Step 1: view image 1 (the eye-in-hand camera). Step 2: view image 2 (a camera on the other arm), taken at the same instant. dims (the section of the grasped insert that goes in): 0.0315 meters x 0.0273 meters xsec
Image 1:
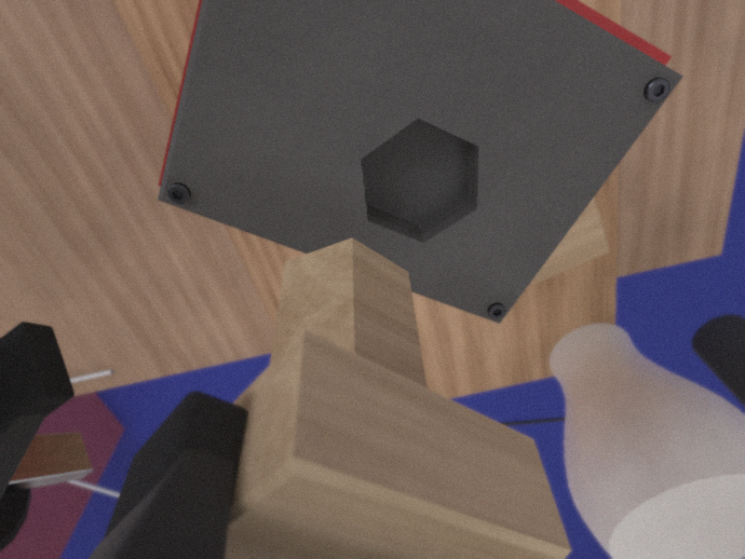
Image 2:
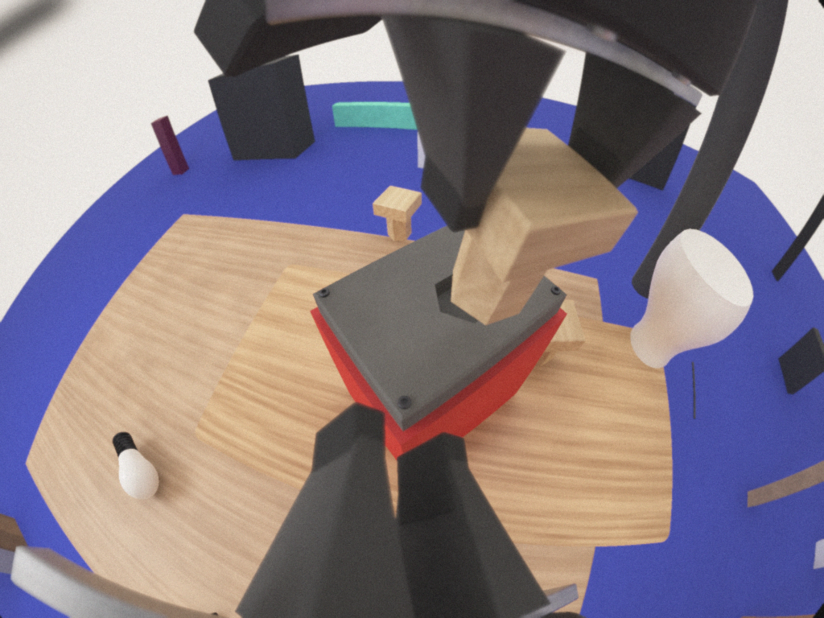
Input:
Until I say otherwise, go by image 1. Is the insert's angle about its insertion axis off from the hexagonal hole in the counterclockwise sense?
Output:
No.
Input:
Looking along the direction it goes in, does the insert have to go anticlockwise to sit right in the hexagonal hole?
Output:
Yes
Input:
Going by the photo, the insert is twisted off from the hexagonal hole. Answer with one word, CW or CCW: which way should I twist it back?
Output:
CCW
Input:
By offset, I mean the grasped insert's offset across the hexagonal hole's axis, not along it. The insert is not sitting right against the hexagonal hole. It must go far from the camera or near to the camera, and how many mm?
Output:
Near to the camera, by 10.1 mm.
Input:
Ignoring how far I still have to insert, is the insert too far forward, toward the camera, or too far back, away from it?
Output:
It's too far back.
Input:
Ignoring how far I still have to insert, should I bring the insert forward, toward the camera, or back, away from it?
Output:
I should bring it forward.
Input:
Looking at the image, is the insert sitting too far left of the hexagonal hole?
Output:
Yes
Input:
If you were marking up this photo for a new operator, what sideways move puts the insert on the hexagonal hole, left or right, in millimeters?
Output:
Right, 22.8 mm
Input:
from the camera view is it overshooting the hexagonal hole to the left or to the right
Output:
to the left
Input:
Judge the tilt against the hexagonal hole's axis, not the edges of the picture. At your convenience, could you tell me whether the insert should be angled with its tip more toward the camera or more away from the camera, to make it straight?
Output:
Away
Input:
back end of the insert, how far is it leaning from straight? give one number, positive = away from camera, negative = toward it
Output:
+7.7°
